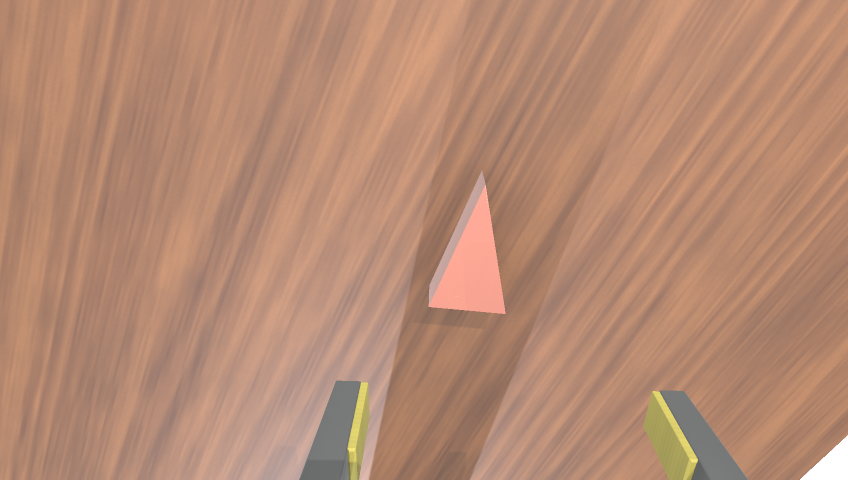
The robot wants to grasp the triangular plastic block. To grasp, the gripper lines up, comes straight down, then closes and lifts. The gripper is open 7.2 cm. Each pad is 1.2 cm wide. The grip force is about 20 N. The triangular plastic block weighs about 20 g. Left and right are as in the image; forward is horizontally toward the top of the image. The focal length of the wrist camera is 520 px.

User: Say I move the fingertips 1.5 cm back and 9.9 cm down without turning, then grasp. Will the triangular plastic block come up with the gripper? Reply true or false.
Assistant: false
